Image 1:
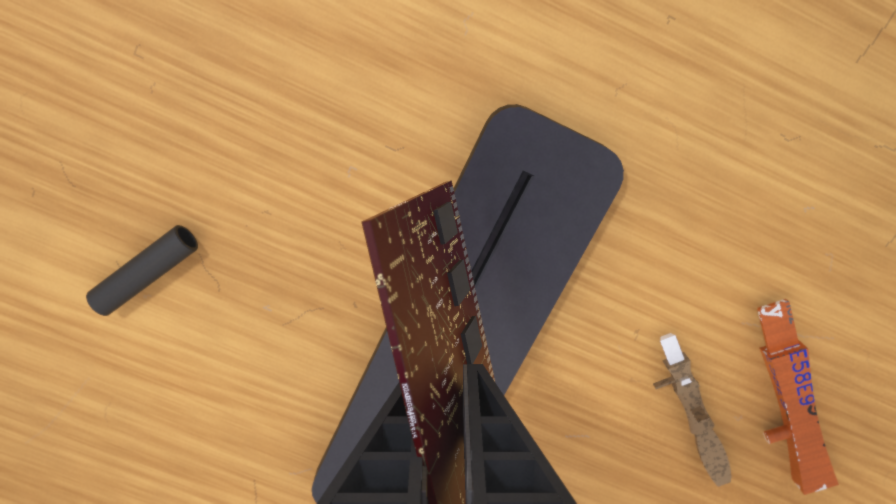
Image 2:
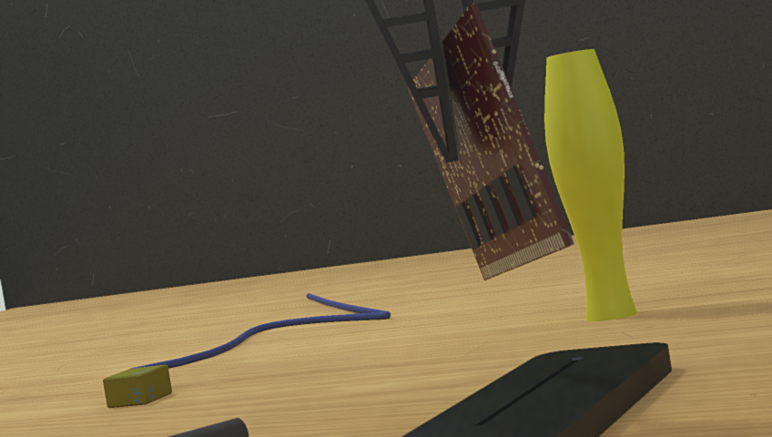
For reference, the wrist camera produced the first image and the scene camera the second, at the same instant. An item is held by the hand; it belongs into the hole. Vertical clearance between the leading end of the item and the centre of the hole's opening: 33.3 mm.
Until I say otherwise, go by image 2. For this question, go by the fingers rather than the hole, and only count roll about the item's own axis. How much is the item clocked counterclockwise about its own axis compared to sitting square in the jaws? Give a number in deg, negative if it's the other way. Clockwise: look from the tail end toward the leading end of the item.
13
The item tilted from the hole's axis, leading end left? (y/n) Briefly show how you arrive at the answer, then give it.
Leading end at (524, 264)
50 mm back along its center line: (456, 95)
If it were straight, that would be at (495, 82)
The difference has a component of 41.2 px left
At about 3.68 px/mm, that's 41.2 / 3.68 = 11.2 mm
Its tail end leans asin(11.2 / 50) = 13° that way, so its leading end points right
Answer: No
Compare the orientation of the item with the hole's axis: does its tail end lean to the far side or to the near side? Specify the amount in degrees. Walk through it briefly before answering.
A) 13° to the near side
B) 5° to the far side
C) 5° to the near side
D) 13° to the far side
If it were straight, the item would be seen about 85° from end-on
It's seen about 90° from end-on
Its tail end leans 90 - 85 = 5° to the far side, so its leading end points to the near side
Answer: B
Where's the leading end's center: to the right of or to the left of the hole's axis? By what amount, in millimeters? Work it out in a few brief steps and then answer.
Leading end at (524, 264), hole at (531, 388)
Gap along the axis ≈ 33.3 mm
Pushed straight in, it lands at (543, 384)
Its miss has a component of 12.1 px right
Scale that way ≈ 3.7 px/mm
Offset = 12.1 / 3.7 = 3.3 mm
Answer: Right, 3.3 mm
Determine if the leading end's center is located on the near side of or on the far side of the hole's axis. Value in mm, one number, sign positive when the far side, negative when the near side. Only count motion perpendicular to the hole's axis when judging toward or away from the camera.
2.2
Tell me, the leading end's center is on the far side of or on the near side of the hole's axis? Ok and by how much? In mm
Far side, 2.2 mm
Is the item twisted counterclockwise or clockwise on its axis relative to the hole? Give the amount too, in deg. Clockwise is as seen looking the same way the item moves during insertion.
Counterclockwise, 39°
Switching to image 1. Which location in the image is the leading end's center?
(482, 336)
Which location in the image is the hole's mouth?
(465, 296)
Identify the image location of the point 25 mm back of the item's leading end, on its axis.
(464, 371)
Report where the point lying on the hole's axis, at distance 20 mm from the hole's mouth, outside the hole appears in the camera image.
(467, 322)
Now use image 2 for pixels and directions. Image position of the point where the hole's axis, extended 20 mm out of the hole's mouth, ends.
(520, 315)
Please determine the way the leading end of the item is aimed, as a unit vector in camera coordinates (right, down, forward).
[0.37, 0.93, -0.07]
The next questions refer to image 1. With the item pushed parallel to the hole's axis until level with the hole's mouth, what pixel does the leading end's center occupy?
(476, 290)
